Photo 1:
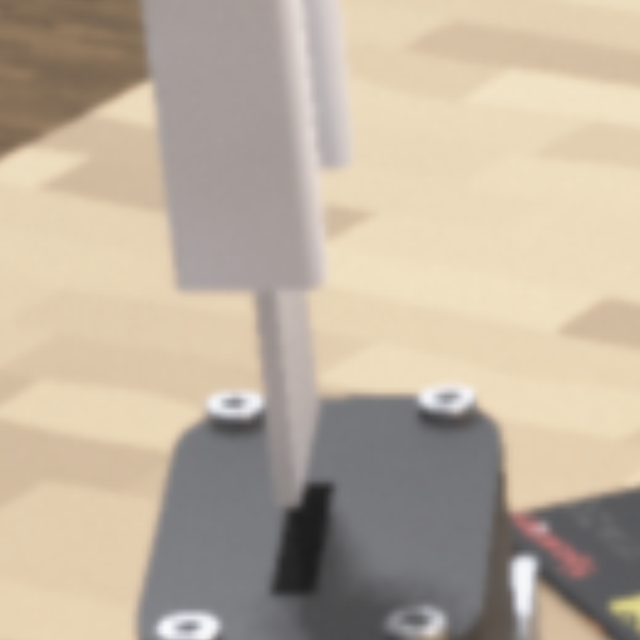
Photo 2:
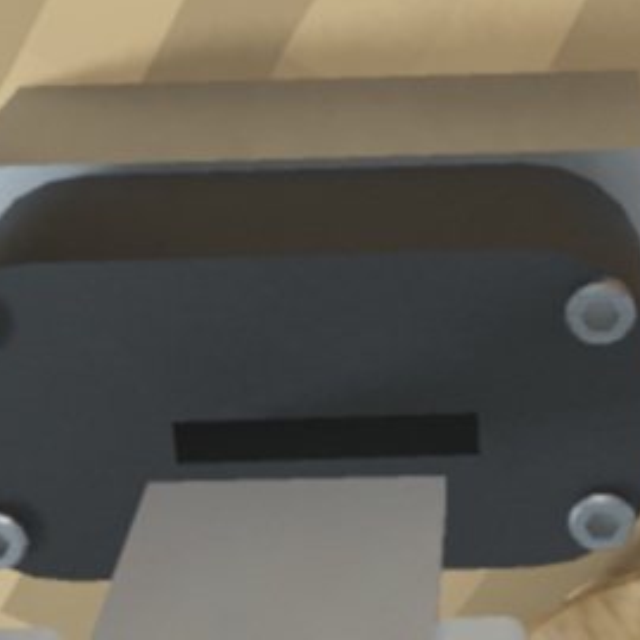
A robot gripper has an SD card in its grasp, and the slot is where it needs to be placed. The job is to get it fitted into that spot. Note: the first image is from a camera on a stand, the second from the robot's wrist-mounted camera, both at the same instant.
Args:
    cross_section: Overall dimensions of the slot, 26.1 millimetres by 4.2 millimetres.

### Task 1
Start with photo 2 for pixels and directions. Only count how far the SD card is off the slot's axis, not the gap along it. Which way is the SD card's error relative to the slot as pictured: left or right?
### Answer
Left
